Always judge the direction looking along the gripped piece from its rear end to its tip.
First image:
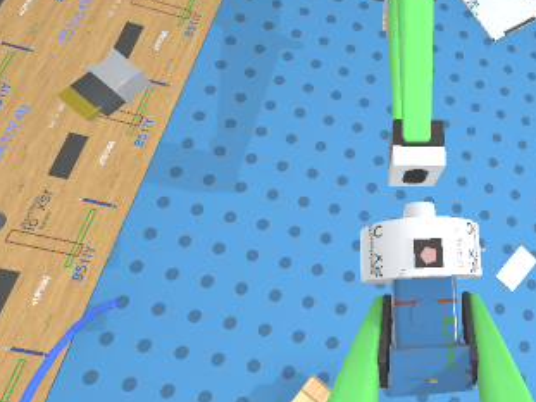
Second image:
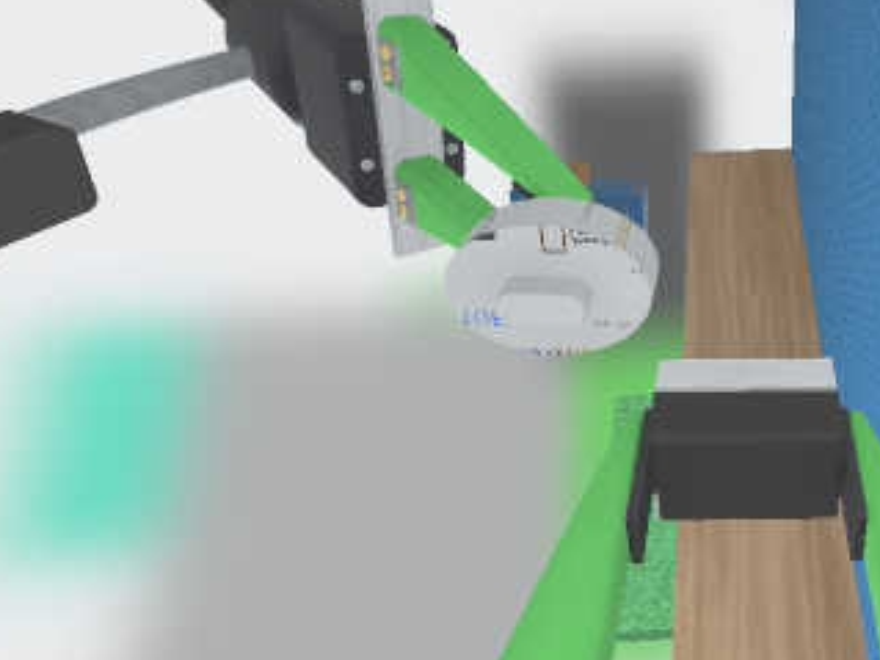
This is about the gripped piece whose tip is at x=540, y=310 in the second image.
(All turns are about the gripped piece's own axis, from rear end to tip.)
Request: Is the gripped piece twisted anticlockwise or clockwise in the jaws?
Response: Clockwise
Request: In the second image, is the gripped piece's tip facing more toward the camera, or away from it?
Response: Toward
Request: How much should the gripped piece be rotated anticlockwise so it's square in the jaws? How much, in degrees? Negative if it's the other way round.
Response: +6
